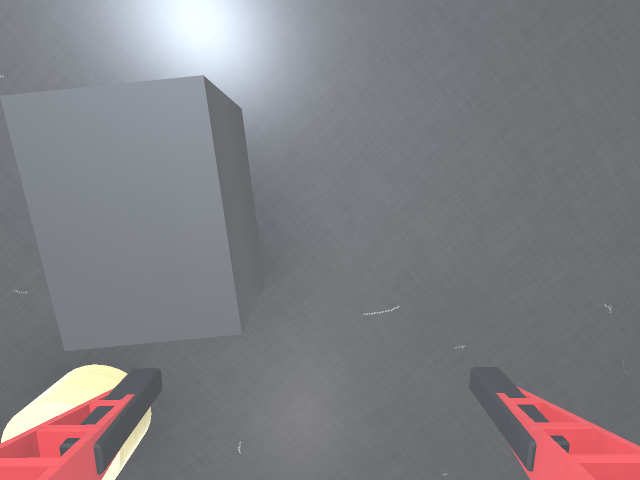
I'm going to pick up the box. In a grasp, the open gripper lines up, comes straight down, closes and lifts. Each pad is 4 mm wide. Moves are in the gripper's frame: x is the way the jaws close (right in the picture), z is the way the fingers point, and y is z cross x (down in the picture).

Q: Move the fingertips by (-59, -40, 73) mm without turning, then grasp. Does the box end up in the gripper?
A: Yes

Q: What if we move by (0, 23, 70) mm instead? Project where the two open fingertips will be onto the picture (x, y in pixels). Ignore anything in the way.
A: (228, 339) and (405, 339)

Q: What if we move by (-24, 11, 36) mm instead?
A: (142, 351) and (365, 351)

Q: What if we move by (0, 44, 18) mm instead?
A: (194, 460) and (437, 459)
